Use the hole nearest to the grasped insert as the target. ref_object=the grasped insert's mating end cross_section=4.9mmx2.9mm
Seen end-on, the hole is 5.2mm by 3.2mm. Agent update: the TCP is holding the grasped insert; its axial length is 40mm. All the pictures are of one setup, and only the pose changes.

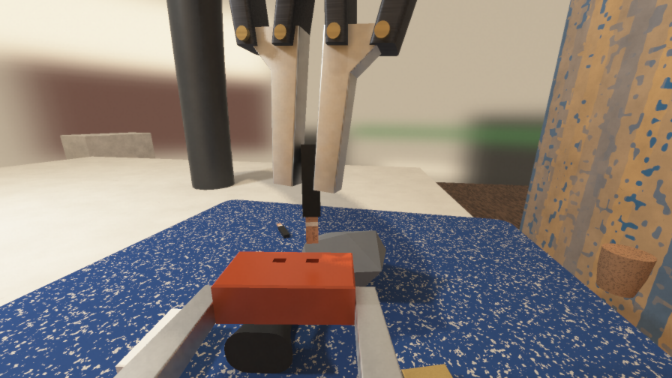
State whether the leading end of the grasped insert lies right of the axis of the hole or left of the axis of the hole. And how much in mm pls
0 mm
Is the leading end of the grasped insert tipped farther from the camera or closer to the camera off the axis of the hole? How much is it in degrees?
8.0 deg closer
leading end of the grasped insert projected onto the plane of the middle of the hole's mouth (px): (312,259)
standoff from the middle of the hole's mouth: 8 mm

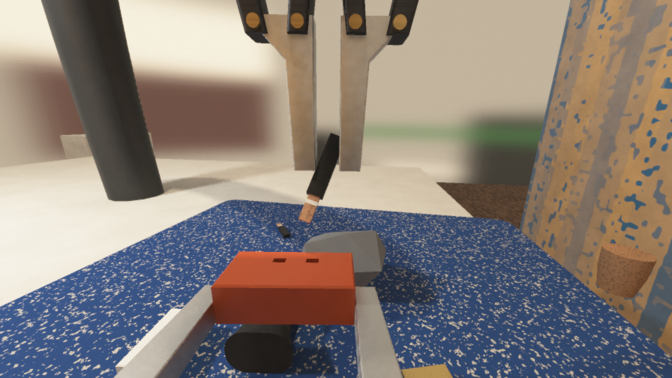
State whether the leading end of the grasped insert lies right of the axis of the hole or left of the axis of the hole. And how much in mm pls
3 mm left
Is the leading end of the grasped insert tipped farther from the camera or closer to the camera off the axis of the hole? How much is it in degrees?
27.0 deg closer
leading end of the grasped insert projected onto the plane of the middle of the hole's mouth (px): (305,257)
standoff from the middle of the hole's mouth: 17 mm

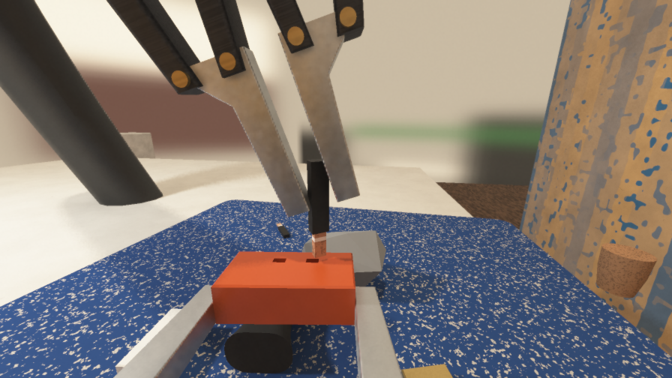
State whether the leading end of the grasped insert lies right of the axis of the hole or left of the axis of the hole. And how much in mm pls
3 mm right
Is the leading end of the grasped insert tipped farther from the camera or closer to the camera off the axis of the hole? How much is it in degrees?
2.8 deg farther
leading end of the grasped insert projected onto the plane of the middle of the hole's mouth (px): (319,260)
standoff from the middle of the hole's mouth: 3 mm

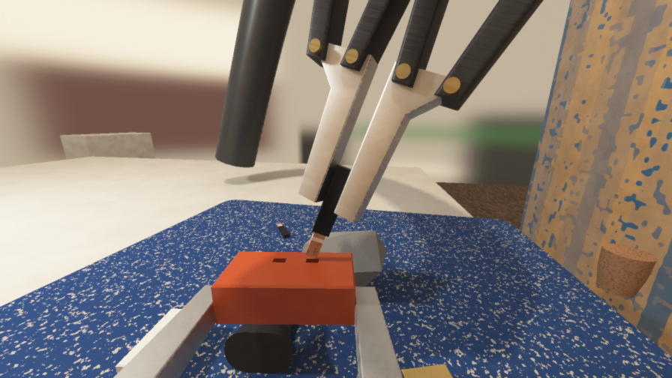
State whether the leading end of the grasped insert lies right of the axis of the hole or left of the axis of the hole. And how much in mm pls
0 mm
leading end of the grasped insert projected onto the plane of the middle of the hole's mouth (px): (311,258)
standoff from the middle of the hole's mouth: 2 mm

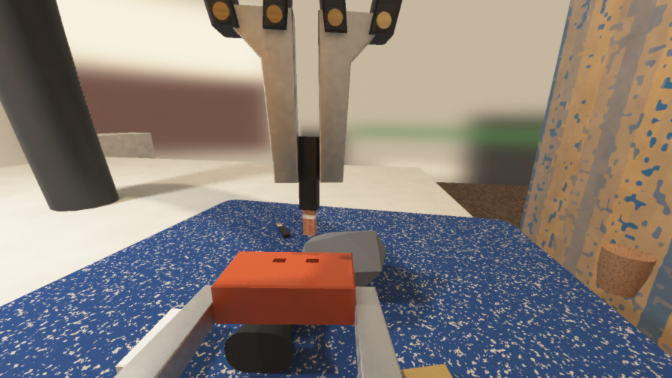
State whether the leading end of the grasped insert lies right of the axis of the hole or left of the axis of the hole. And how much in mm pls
1 mm left
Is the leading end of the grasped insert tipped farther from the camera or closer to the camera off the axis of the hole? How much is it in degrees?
0.0 deg
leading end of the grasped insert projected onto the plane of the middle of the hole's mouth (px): (310,257)
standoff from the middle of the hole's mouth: 11 mm

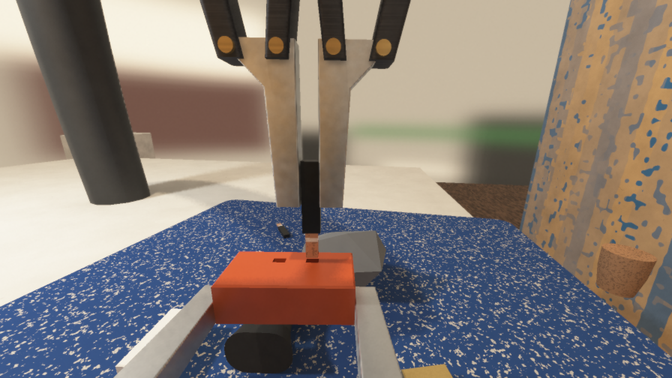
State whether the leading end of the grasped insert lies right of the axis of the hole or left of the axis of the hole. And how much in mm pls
0 mm
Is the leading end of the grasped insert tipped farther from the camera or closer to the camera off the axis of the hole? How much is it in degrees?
0.0 deg
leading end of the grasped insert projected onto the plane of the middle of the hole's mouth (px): (312,260)
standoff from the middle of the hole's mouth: 2 mm

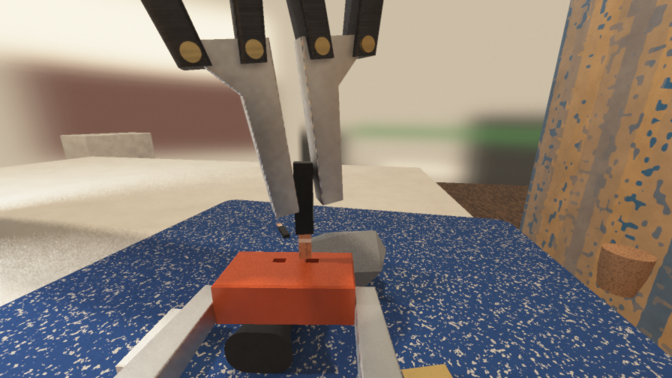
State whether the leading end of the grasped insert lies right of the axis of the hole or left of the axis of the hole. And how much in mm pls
3 mm left
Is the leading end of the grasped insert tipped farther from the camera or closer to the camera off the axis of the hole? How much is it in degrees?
0.1 deg farther
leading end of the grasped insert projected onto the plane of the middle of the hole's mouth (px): (305,260)
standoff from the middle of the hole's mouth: 1 mm

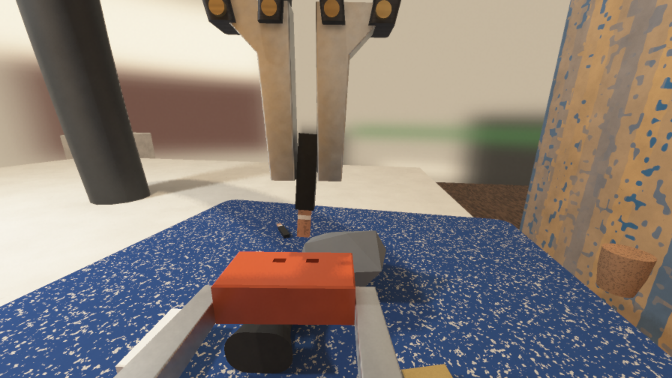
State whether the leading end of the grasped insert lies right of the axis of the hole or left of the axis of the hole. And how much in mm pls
3 mm left
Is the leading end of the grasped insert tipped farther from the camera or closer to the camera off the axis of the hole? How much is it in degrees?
3.4 deg closer
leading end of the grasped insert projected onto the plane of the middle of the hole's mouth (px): (304,262)
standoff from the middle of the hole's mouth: 12 mm
